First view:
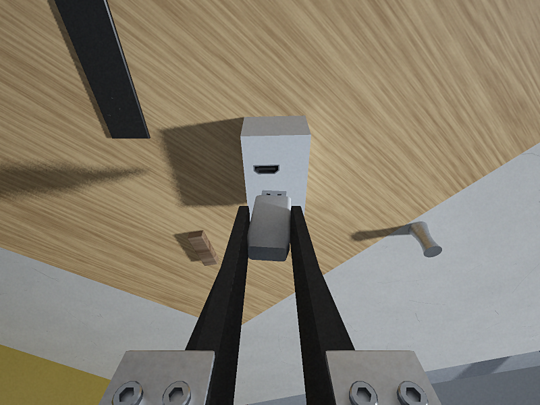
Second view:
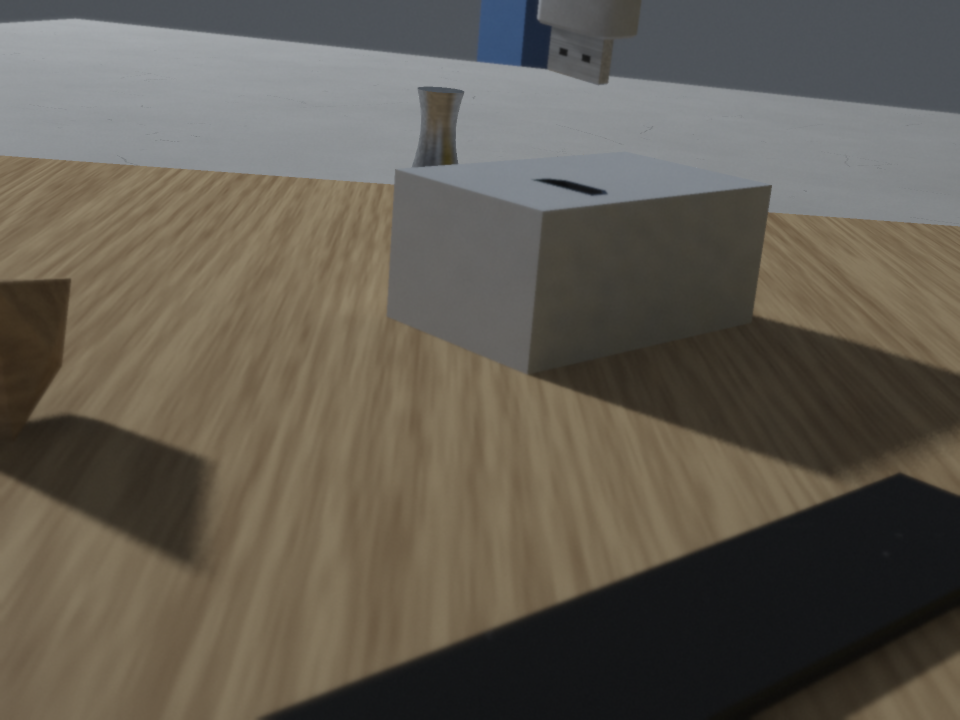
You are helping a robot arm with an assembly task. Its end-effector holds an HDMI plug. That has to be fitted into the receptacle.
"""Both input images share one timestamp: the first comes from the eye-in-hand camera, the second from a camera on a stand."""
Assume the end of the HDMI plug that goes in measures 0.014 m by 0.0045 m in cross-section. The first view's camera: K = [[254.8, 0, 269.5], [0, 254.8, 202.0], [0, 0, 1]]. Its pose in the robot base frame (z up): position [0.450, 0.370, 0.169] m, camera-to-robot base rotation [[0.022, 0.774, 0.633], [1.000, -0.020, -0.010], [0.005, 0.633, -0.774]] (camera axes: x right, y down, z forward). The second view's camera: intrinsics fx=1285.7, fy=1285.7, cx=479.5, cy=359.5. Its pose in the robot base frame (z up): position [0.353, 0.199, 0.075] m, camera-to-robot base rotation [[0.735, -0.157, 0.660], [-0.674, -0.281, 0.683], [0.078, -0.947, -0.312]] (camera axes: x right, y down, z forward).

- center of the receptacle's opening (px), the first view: [266, 169]
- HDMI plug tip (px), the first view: [274, 193]
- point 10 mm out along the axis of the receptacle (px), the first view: [266, 178]
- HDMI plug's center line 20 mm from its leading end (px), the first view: [271, 214]
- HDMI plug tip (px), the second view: [580, 76]
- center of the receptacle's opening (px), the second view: [573, 186]
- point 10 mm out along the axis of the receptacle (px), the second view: [578, 134]
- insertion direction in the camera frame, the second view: [-0.08, 0.95, 0.31]
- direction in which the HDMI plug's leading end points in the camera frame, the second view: [-0.09, 0.91, 0.41]
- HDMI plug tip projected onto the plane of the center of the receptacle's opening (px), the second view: [569, 180]
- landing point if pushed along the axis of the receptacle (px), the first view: [273, 174]

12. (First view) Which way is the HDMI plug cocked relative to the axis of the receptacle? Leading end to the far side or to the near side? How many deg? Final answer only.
4° to the far side

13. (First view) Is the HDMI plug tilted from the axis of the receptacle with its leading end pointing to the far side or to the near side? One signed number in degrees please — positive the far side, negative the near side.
+4

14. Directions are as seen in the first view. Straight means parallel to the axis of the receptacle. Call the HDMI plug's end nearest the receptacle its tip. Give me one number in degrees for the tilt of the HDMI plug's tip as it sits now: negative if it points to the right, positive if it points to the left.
-5°

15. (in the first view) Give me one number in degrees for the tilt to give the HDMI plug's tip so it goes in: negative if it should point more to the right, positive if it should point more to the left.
+5°

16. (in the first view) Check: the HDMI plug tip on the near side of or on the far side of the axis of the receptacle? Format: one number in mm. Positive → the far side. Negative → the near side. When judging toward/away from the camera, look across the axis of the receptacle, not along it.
+4

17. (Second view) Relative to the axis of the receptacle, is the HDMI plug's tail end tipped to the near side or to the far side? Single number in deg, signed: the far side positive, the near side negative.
-6

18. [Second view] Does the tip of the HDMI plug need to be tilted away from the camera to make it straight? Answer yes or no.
no

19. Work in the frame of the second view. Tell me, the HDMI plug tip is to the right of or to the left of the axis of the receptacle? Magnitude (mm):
1 mm left
